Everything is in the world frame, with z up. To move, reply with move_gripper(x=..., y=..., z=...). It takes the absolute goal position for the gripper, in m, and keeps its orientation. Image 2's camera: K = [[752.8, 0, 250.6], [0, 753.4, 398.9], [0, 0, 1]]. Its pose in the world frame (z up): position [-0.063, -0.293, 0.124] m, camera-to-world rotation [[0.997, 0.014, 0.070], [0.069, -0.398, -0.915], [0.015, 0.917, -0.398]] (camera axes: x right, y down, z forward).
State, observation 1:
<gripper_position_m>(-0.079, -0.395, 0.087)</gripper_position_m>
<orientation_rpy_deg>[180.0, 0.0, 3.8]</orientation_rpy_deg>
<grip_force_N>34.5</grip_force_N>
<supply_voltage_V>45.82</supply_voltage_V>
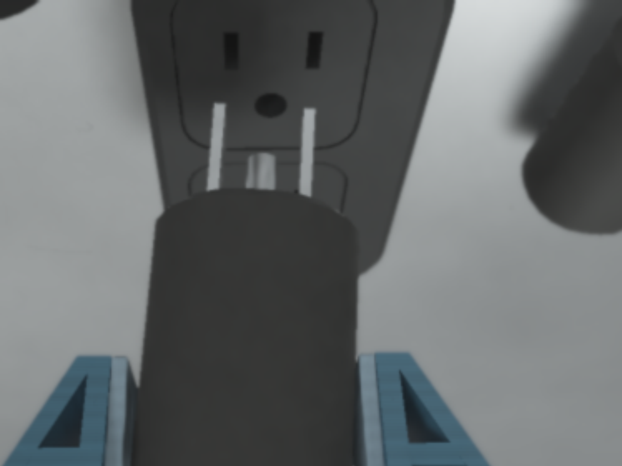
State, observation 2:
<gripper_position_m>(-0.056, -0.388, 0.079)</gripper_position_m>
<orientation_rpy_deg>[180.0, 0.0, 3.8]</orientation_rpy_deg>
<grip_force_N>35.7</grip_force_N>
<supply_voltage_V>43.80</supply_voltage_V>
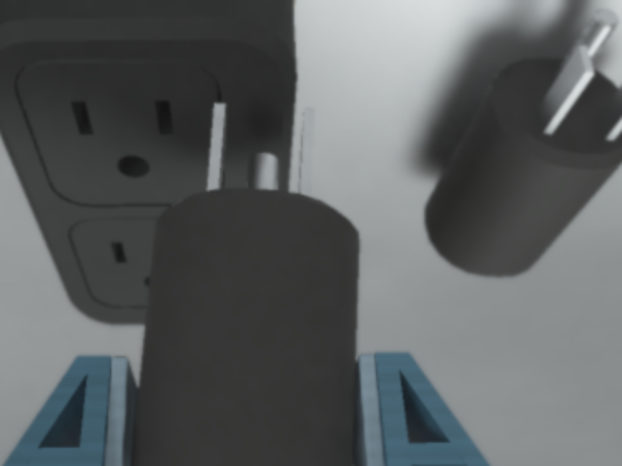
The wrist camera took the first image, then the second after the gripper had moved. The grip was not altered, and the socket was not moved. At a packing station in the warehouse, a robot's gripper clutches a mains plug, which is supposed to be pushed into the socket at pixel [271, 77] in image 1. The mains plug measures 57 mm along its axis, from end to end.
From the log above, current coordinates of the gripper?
(-0.056, -0.388, 0.079)
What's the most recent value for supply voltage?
43.80 V
